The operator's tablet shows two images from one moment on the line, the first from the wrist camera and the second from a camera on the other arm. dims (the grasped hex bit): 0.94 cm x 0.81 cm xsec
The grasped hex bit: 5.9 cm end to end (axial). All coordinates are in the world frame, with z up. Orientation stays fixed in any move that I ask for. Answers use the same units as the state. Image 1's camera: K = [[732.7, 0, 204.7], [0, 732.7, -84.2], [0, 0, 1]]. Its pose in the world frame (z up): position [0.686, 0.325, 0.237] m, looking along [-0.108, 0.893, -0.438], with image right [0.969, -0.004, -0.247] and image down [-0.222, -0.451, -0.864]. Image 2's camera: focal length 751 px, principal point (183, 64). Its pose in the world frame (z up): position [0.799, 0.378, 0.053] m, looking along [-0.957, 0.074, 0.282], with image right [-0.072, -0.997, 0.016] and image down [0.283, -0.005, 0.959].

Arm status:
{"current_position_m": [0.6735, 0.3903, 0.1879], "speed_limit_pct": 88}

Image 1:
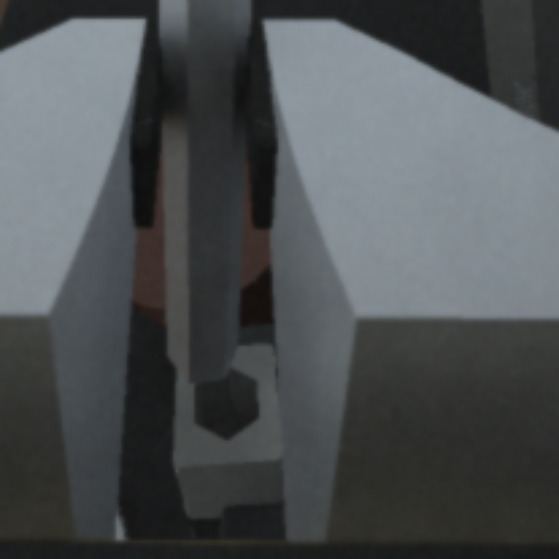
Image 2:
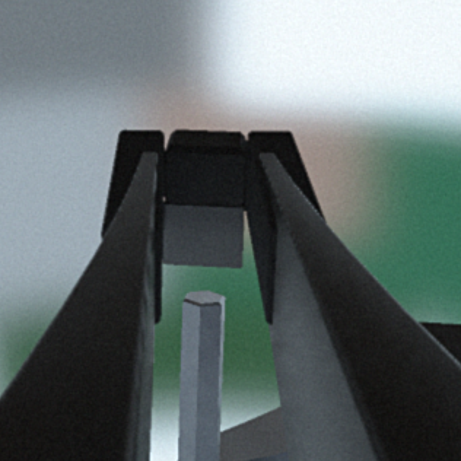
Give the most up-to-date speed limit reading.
88%
